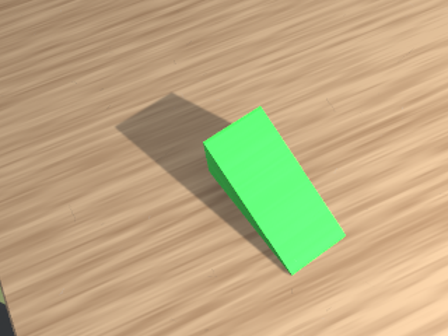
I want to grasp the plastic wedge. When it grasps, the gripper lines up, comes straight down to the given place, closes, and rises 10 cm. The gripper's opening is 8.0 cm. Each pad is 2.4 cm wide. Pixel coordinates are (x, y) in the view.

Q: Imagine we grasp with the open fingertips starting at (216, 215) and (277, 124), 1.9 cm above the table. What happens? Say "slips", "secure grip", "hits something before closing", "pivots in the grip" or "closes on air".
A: secure grip
